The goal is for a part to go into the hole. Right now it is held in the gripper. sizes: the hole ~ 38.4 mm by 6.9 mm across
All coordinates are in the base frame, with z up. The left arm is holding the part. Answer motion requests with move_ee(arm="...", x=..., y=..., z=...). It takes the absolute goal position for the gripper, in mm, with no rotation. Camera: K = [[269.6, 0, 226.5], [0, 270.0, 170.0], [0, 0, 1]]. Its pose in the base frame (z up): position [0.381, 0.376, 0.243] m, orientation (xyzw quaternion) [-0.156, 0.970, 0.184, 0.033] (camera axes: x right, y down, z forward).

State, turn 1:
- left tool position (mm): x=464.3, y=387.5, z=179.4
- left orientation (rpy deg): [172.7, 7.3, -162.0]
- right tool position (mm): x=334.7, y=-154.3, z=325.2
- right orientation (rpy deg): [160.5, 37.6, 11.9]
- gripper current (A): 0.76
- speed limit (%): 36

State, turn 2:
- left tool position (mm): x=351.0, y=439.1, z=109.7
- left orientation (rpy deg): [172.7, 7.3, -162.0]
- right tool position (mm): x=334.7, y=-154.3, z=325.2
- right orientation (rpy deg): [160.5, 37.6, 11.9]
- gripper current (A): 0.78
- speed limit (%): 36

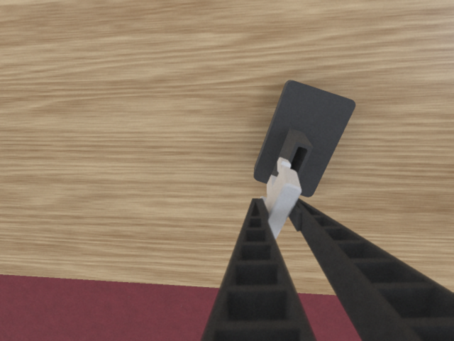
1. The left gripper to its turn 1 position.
move_ee(arm="left", x=464.3, y=387.5, z=179.4)

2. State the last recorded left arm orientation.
[172.7, 7.3, -162.0]

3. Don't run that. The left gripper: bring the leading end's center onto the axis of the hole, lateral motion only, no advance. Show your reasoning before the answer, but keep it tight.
Now at x=351.0, y=439.1, z=109.7
Move by x=-12.0, y=-5.9, z=0.0
x: 351.0 - 12.0 = 339.0
y: 439.1 - 5.9 = 433.2
z: 109.7 + 0.0 = 109.7
Answer: move_ee(arm="left", x=339.0, y=433.2, z=109.7)
